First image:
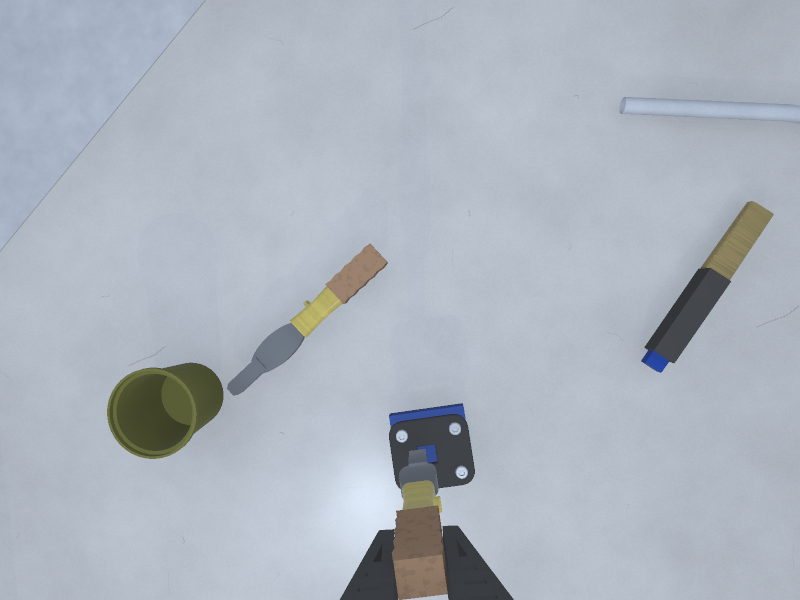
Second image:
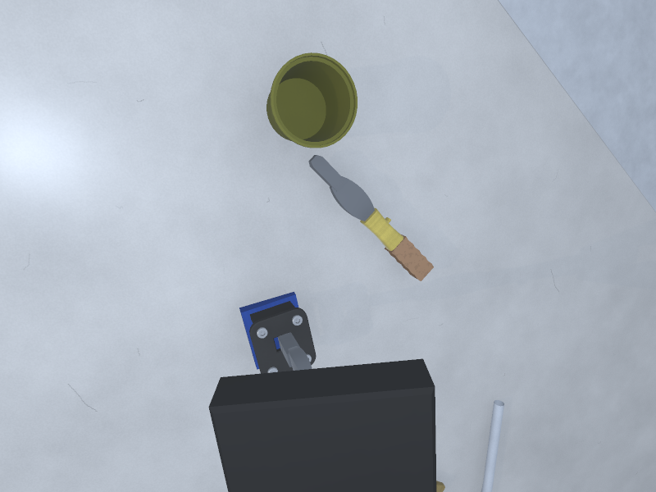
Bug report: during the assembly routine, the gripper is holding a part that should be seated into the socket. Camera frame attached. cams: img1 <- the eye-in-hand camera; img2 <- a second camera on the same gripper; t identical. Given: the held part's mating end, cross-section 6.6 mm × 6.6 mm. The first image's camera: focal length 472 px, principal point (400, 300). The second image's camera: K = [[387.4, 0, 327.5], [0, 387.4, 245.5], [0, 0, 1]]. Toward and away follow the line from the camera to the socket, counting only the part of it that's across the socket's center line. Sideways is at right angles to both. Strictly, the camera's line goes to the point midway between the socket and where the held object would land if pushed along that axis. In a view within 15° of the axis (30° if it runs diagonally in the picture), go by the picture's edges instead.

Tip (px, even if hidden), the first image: (418, 456)
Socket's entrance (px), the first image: (427, 455)
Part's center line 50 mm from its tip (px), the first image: (419, 505)
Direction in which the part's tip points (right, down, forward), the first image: [0.03, 0.04, 1.00]
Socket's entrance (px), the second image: (283, 342)
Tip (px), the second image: (284, 338)
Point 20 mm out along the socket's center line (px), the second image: (295, 362)
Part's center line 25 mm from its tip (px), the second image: (299, 365)
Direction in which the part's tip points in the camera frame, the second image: [-0.35, -0.23, 0.91]
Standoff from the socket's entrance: 3 mm
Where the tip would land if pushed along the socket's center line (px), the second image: (282, 335)
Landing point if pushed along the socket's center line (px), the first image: (418, 454)

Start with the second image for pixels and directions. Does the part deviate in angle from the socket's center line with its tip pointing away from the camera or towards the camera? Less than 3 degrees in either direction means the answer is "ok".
ok

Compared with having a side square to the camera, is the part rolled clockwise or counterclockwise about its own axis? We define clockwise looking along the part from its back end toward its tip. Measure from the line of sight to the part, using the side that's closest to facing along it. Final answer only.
Clockwise

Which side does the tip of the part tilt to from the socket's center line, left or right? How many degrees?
Right, 1.4 degrees

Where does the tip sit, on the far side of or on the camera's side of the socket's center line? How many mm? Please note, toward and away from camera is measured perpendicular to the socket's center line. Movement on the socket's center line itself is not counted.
Camera's side, 3 mm

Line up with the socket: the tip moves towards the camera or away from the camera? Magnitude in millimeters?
Away, 3 mm
